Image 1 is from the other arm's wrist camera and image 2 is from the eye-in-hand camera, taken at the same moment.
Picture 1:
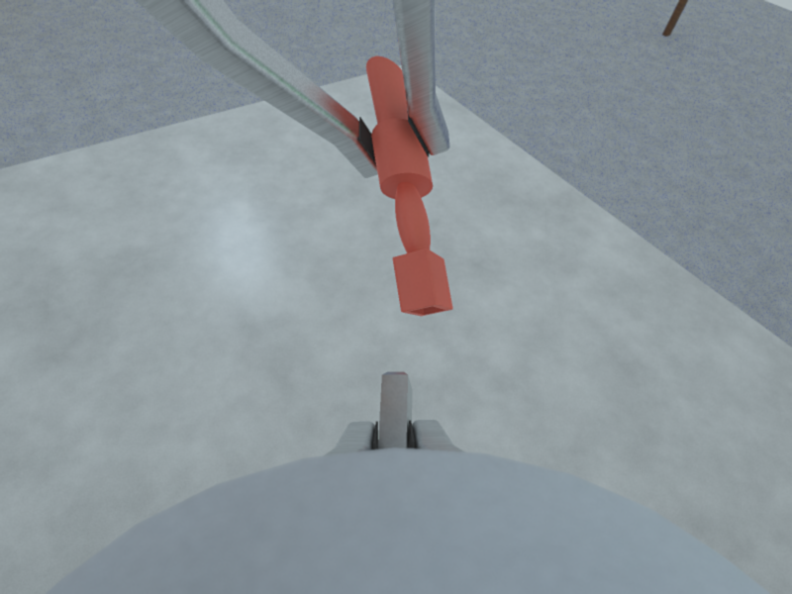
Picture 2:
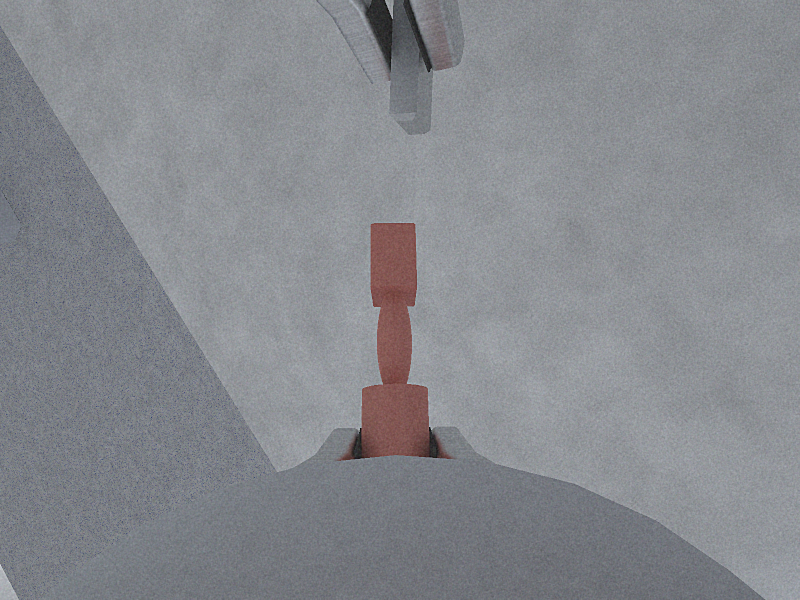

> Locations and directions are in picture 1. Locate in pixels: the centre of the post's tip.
(397, 378)

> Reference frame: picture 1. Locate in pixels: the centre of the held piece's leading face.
(428, 310)

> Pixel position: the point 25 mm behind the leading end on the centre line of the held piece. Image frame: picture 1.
(417, 249)

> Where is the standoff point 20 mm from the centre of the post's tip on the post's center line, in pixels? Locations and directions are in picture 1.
(399, 323)

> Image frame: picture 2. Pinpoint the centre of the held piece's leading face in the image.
(393, 237)

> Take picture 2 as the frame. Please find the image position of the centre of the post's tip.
(410, 128)

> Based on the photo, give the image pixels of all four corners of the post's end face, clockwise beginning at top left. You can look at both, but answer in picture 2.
(395, 121), (412, 120), (424, 134), (408, 134)

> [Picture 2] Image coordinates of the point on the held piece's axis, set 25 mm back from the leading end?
(393, 307)

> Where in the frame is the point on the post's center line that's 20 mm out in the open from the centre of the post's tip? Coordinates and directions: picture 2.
(407, 194)

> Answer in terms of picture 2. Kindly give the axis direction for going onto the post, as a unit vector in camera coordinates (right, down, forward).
[0.04, -1.00, -0.05]

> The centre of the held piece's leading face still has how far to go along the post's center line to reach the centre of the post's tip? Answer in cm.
3.19 cm

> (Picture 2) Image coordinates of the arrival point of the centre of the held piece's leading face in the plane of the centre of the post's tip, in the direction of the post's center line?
(396, 142)

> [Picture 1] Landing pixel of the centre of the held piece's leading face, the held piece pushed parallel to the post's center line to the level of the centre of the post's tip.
(427, 391)

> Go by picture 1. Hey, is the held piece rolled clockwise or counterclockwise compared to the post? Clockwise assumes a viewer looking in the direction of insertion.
clockwise

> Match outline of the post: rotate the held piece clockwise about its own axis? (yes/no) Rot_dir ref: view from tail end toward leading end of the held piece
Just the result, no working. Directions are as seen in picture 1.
no

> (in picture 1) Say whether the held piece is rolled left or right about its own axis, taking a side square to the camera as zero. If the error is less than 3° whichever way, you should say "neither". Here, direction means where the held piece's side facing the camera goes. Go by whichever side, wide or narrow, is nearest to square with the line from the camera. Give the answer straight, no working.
left

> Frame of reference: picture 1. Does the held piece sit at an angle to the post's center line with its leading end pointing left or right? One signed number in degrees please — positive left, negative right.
-10

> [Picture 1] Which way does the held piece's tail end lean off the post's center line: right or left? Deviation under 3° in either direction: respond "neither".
left

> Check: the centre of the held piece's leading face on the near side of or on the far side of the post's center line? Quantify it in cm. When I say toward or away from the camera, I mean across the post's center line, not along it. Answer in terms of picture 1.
far side, 1.38 cm

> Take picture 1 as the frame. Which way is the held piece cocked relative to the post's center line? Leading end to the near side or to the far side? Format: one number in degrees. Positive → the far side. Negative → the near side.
18

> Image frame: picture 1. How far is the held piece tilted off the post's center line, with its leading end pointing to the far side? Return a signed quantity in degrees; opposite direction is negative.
18
